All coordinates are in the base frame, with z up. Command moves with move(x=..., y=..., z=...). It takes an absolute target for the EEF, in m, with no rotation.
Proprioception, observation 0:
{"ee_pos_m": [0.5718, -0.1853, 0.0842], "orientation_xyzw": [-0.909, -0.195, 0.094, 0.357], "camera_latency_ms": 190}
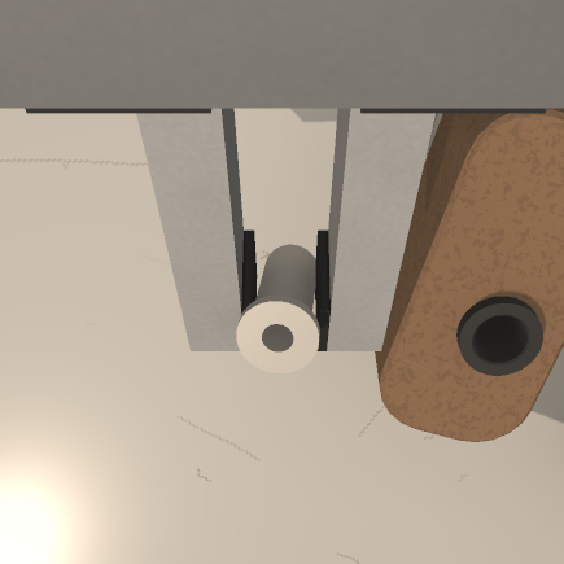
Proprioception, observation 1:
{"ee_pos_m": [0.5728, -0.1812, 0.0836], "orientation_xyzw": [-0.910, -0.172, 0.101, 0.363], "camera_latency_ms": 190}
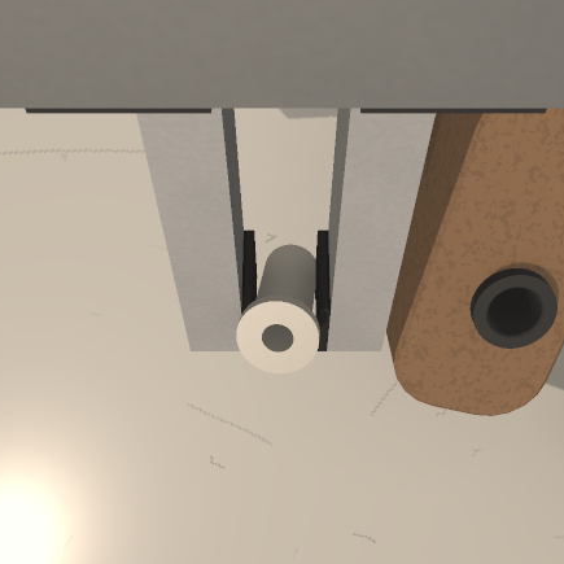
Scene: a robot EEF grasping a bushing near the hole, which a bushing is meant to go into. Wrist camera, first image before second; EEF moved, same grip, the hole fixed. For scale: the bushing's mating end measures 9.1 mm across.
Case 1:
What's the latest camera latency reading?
190 ms

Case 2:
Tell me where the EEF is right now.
[0.5728, -0.1812, 0.0836]

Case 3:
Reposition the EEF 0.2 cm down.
move(x=0.5728, y=-0.1812, z=0.0816)
